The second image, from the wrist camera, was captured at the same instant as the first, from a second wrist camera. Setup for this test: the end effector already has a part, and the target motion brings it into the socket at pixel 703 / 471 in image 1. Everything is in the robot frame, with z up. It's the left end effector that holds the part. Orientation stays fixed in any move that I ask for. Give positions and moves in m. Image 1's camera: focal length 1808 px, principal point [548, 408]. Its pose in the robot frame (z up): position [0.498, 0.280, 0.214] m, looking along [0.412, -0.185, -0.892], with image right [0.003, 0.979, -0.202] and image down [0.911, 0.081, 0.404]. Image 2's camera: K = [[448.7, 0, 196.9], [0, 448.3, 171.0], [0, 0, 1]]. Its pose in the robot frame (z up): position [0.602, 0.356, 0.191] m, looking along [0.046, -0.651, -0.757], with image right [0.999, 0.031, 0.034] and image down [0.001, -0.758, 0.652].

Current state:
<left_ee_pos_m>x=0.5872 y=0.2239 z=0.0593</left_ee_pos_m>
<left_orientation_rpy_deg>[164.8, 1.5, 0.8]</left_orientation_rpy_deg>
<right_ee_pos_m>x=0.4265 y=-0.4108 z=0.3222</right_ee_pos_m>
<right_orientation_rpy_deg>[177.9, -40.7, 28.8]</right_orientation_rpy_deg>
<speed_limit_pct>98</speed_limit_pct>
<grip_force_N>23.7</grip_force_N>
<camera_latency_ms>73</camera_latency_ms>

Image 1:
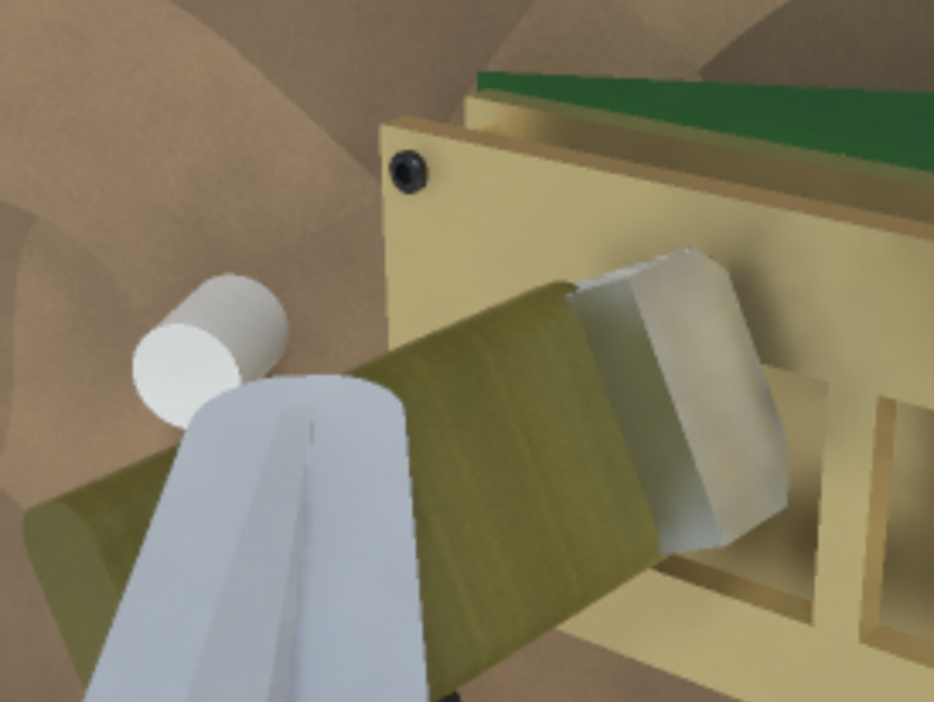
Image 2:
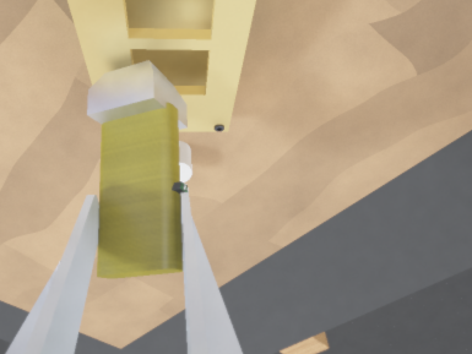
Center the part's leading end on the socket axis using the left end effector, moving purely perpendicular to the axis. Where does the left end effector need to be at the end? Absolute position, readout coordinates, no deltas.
x=0.6012 y=0.2247 z=0.0597
